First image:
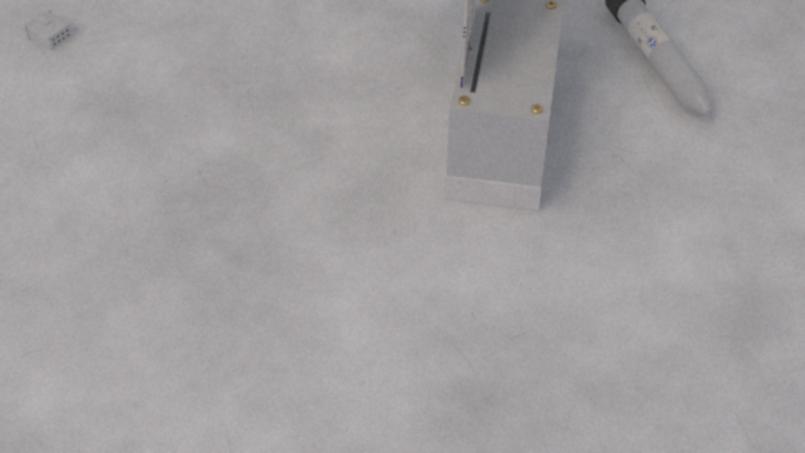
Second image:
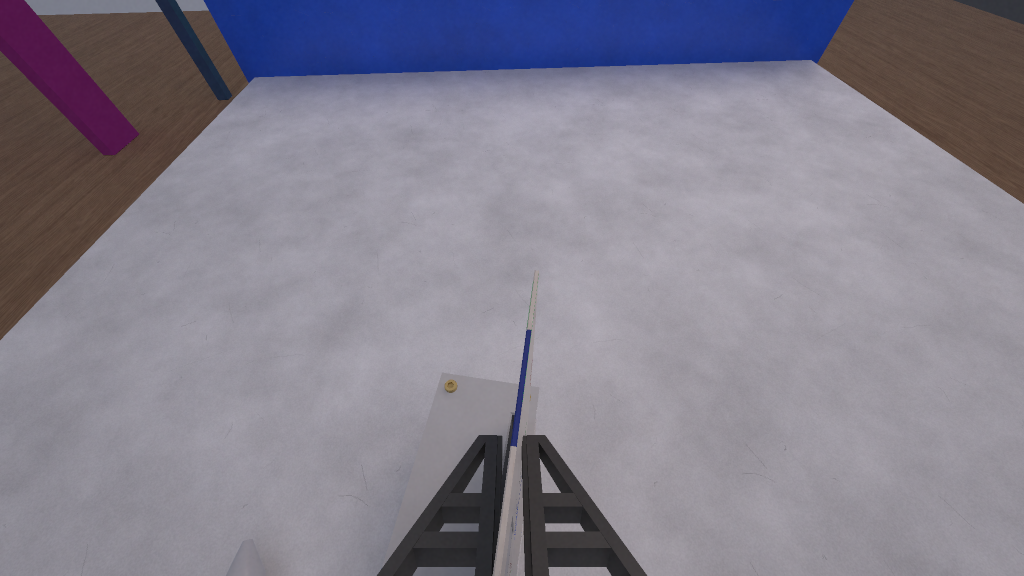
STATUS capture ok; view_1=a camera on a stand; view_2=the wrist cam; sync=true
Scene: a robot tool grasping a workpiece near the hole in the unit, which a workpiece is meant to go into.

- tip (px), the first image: (468, 47)
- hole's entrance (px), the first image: (480, 49)
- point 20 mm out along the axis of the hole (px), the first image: (483, 12)
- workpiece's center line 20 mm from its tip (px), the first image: (470, 10)
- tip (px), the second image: (518, 497)
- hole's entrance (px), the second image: (502, 494)
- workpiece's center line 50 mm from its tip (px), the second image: (518, 461)
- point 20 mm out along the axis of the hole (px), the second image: (499, 483)
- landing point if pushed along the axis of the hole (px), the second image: (518, 497)
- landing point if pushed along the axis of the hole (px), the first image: (468, 48)

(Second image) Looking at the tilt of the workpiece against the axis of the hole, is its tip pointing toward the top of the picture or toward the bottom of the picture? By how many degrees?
0°

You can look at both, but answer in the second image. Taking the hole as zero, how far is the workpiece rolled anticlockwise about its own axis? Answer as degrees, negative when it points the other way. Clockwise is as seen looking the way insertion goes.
+1

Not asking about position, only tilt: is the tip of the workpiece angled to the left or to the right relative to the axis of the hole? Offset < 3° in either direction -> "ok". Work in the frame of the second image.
ok

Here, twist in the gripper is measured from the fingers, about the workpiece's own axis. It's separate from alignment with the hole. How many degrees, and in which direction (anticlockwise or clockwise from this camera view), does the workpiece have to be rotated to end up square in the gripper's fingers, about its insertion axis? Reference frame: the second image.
8°, anticlockwise

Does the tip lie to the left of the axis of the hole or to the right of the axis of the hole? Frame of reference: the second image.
right

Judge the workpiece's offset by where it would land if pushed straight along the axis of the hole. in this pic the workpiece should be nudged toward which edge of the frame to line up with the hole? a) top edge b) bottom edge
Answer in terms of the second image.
a

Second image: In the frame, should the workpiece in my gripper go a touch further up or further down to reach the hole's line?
up
